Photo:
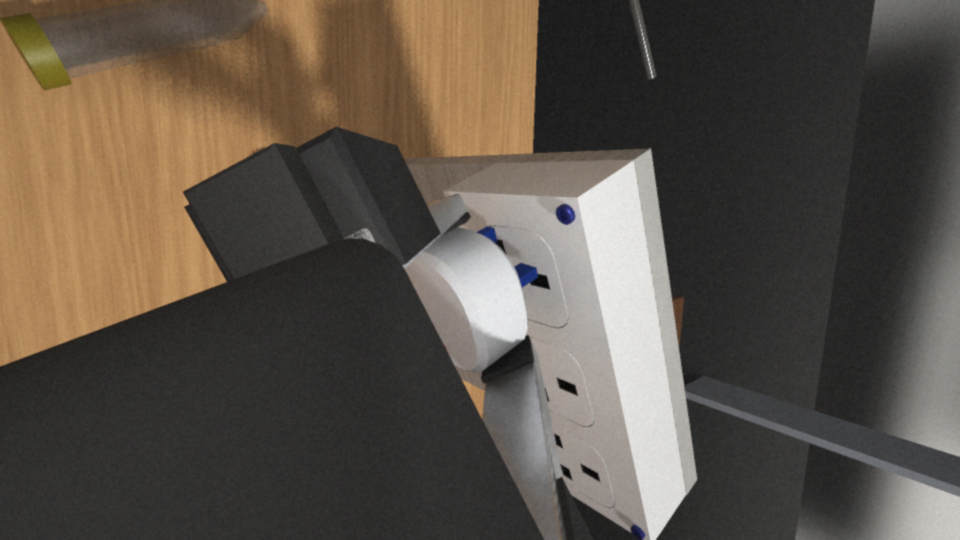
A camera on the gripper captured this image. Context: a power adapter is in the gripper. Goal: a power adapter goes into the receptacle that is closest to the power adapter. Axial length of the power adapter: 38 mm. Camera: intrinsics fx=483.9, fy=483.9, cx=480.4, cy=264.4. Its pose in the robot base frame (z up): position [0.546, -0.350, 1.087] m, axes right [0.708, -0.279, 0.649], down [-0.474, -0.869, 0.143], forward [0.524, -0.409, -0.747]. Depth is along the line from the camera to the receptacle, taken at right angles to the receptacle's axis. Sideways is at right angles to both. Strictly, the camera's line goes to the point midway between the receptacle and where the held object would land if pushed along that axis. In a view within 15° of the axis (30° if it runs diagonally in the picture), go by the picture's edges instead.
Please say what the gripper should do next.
Swing the power adapter's back end 2° toward the bottom of the picture, pivoting on its leading end. Twist it 4° anticlockwise, as seen from its back end. Shift the power adapter 5.7 mm toward the bottom of the picture and 3.1 mm further from the camera. Then push it straight in.

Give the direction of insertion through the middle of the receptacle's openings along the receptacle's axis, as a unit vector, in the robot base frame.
[1.00, 0.00, 0.00]

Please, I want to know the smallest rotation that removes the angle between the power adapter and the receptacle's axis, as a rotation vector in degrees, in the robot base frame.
[0, 2, 2]

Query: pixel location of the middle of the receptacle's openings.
[524, 277]

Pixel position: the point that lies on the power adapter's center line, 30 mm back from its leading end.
[455, 303]

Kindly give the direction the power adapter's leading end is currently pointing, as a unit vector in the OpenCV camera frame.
[0.73, -0.44, 0.51]

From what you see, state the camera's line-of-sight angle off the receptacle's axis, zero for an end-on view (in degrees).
55°

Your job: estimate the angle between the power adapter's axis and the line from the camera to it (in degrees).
56°

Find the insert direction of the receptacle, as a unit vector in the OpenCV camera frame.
[0.71, -0.47, 0.52]

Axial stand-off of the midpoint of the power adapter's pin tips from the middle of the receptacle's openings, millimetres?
1.7 mm

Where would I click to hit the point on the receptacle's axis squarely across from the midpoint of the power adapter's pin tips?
[521, 279]

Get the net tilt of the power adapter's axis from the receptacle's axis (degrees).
2°
